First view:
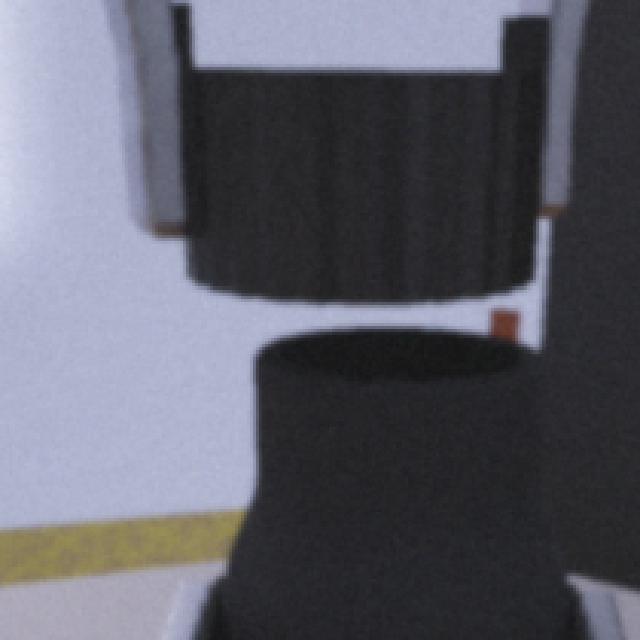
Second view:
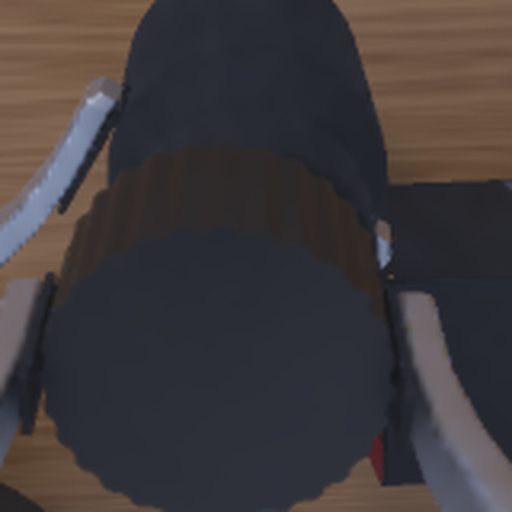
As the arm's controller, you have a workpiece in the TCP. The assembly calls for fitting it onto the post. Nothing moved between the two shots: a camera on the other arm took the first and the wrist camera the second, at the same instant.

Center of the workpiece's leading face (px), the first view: (362, 273)
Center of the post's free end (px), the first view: (401, 352)
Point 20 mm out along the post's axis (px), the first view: (405, 186)
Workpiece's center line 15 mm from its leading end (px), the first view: (362, 144)
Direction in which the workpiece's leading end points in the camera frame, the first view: [-0.01, 0.92, 0.38]
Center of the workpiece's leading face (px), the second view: (219, 287)
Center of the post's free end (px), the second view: (250, 269)
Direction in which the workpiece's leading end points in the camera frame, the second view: [0.04, -0.50, 0.86]
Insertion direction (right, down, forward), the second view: [0.02, -0.49, 0.87]
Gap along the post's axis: 9.6 mm
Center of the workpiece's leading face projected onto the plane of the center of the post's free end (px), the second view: (219, 254)
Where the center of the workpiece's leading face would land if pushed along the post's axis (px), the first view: (361, 351)
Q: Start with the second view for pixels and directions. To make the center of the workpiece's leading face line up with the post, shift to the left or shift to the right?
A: Right
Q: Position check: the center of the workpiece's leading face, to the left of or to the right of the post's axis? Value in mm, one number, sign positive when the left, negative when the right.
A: 4.4
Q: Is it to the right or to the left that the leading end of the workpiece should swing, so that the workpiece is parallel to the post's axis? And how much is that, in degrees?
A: 1.0 degrees left
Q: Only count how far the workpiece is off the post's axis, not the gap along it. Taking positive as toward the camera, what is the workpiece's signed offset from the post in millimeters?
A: +2.6 mm
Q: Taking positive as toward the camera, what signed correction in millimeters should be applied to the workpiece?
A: -2.6 mm
